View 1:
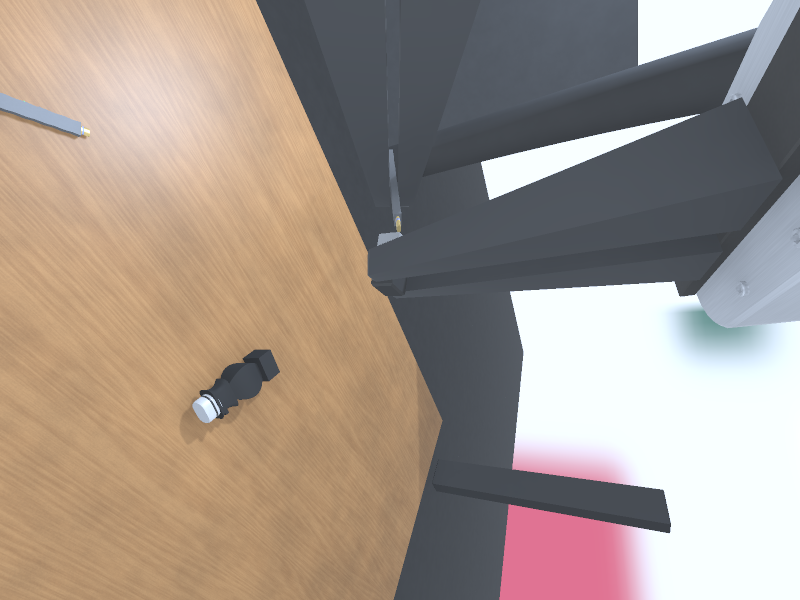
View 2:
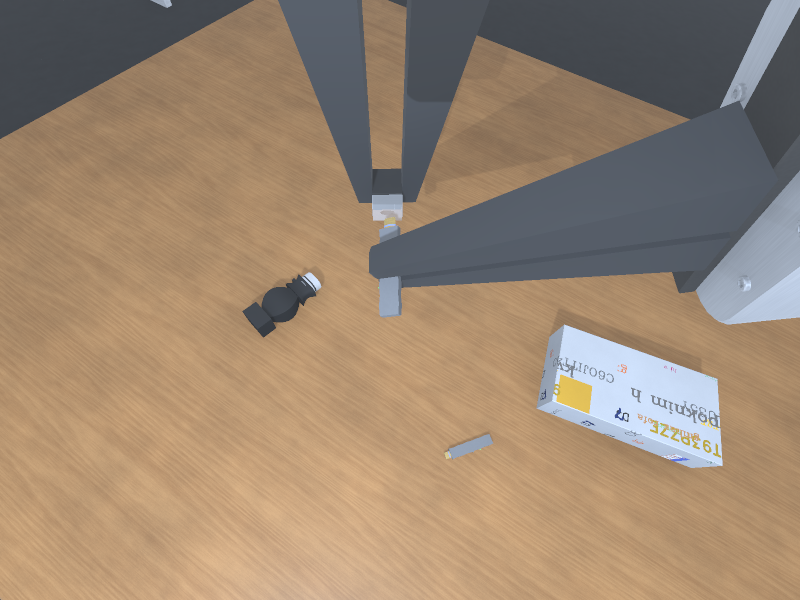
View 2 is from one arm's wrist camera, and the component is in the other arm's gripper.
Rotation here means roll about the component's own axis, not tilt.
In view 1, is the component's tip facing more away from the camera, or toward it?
Toward
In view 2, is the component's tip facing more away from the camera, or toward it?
Away
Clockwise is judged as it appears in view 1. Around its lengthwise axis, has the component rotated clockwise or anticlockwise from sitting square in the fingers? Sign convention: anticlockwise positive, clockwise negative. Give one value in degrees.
0
